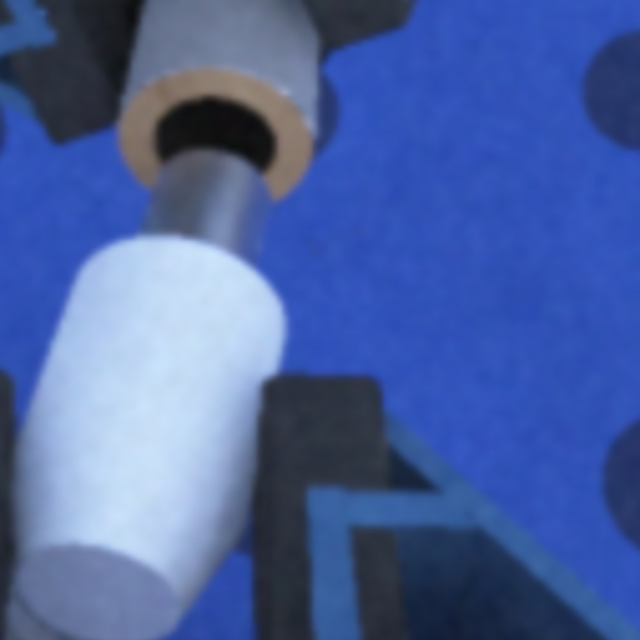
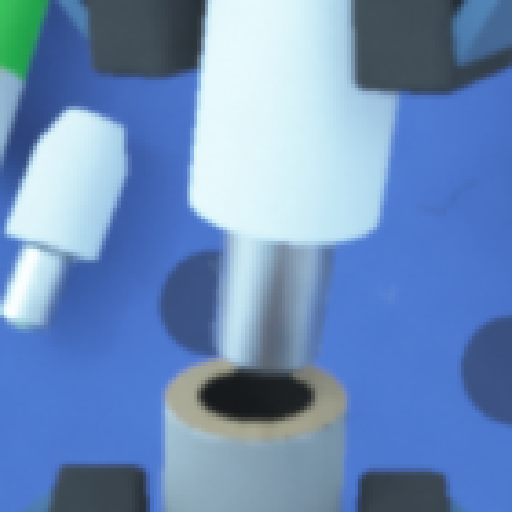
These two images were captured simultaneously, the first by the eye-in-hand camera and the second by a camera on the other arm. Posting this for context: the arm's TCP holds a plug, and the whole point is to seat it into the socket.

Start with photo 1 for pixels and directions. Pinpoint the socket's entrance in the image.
(215,143)
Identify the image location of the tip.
(216,183)
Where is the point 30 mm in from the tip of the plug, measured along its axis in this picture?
(125,502)
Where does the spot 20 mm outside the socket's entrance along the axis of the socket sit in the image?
(187,337)
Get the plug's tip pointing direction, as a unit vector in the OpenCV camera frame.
[0.16, -0.57, 0.80]
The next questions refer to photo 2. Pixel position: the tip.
(265,358)
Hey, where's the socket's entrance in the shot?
(256,395)
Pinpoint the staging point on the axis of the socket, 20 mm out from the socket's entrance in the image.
(263,165)
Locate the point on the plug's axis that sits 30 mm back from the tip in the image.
(310,10)
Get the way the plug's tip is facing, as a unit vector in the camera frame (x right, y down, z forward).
[-0.14, 0.93, 0.33]
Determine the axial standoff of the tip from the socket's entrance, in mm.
2.5 mm
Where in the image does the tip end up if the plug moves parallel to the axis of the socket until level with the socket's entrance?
(264,384)
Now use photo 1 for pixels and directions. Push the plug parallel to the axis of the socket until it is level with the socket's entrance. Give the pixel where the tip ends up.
(219,162)
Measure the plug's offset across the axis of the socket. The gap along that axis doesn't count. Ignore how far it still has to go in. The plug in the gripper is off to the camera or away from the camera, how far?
Away from the camera, 1.9 mm.
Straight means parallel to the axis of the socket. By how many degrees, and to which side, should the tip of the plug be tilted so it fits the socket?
6° to the left
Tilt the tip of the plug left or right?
Left
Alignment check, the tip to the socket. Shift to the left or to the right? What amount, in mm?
Left, 0.5 mm
